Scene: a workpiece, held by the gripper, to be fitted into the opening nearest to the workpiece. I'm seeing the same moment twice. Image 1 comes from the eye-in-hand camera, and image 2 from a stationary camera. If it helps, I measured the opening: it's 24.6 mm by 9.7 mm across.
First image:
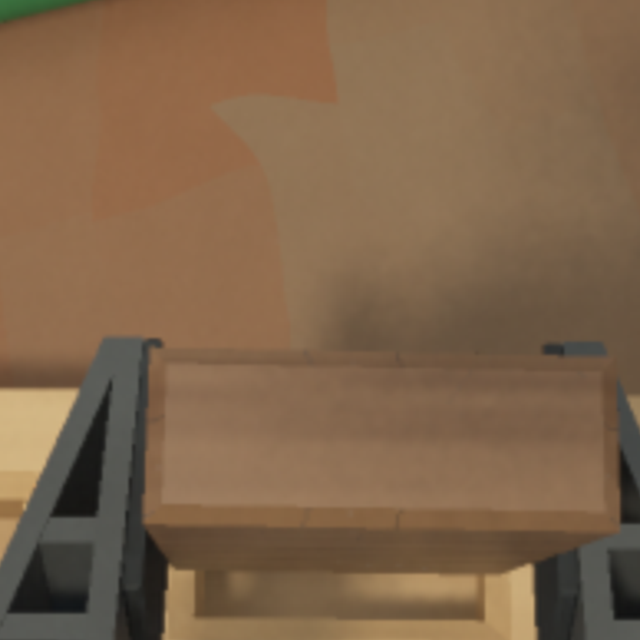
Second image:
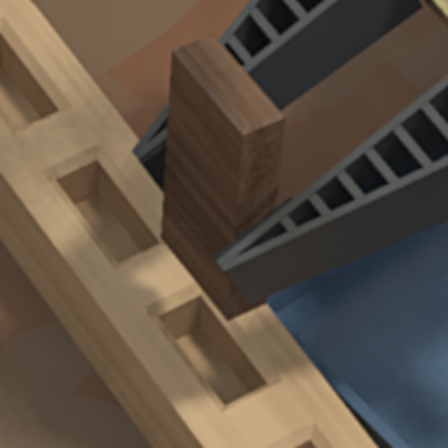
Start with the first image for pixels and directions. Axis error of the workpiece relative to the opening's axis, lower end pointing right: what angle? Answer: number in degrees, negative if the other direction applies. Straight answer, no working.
-2.8
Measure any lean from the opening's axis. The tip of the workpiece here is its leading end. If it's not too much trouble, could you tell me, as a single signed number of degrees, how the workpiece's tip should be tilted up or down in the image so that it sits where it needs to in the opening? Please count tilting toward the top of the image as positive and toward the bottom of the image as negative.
-5.0°
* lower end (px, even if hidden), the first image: x=338, y=512
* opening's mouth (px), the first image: x=340, y=557
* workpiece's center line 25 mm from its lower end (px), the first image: x=356, y=483
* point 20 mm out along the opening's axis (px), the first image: x=339, y=519
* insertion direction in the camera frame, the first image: [0.00, 0.34, 0.94]
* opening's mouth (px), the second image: x=212, y=344
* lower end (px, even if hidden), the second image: x=213, y=273
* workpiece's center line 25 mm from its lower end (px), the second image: x=220, y=183
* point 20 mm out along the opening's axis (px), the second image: x=213, y=283
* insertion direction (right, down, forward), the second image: [-0.03, 0.60, 0.80]
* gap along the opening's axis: 0.023 m
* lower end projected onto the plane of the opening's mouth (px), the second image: x=212, y=344
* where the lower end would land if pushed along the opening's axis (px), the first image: x=339, y=556
